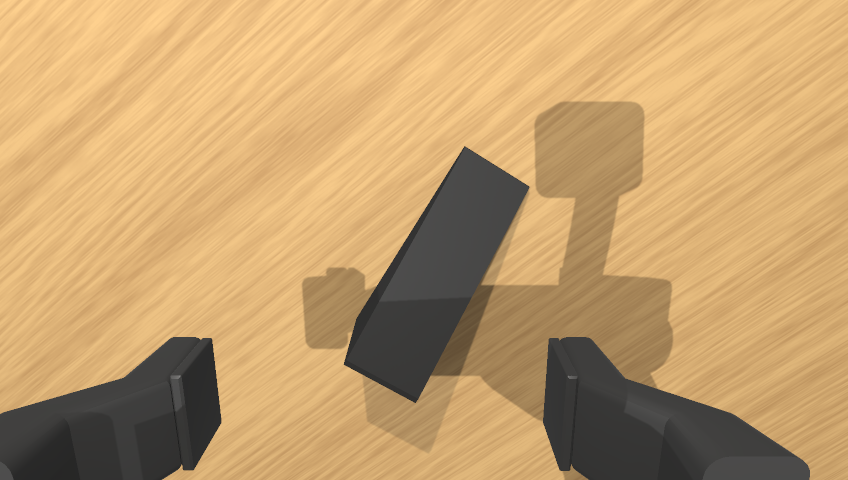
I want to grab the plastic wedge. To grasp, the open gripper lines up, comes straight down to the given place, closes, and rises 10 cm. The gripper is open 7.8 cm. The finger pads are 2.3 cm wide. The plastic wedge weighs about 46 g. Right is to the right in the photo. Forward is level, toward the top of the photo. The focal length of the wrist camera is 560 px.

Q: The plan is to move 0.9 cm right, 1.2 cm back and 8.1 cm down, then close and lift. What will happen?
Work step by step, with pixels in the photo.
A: Open fingertips: (319, 297) and (522, 297)
Their height above the table: 1.3 cm
Way in: clear.
The fingers overlap it by 2.5 cm from their tips.
Width at the pads: 4.6 cm
Once gripped, the pads press on it head-on.
Weight: about 46 g
Center of mass: (423, 290), 0.6 cm horizontally from the middle of where it's gripped
The pads can hold that.
Answer: It's held firmly, and lifts cleanly.
